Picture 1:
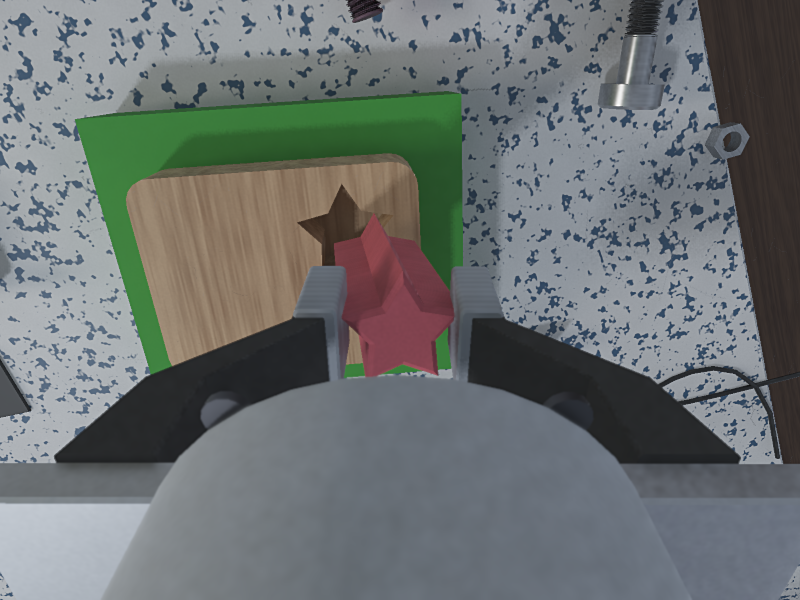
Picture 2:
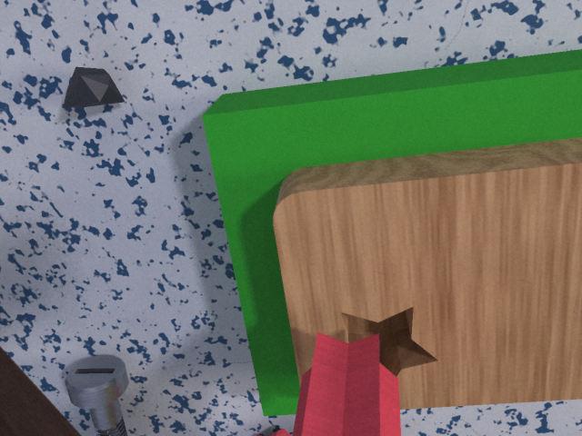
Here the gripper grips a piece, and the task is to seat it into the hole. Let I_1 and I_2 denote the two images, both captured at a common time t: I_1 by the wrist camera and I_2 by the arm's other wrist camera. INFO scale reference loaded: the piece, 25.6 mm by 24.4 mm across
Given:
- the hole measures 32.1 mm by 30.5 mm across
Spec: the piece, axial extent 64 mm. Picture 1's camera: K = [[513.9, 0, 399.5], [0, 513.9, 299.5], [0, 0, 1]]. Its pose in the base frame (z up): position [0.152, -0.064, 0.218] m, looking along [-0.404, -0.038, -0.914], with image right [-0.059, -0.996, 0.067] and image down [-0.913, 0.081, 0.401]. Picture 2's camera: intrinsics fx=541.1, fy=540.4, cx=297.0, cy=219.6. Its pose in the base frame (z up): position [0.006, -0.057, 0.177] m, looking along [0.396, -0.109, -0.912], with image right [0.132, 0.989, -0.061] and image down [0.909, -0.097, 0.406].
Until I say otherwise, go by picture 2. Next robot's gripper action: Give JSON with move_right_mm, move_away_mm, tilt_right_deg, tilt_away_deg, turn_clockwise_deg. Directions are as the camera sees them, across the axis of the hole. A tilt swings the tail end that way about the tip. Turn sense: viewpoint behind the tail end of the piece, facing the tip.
{"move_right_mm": 8.7, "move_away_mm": 4.2, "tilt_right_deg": 4, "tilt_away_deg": -3, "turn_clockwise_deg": -4}
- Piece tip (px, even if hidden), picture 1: [374, 253]
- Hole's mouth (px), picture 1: [346, 234]
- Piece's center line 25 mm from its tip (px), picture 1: [382, 277]
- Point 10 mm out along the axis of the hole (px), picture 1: [346, 242]
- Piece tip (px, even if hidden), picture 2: [349, 362]
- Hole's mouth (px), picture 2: [380, 349]
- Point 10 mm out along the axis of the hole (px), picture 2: [383, 372]
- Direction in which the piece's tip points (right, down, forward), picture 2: [0.13, -0.46, 0.88]
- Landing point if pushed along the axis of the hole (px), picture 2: [348, 339]
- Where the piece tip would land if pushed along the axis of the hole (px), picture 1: [373, 244]
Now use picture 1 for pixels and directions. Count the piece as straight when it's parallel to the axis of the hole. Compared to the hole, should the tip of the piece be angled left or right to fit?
Right.
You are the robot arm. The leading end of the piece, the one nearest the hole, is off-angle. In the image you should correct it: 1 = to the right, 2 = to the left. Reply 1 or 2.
1
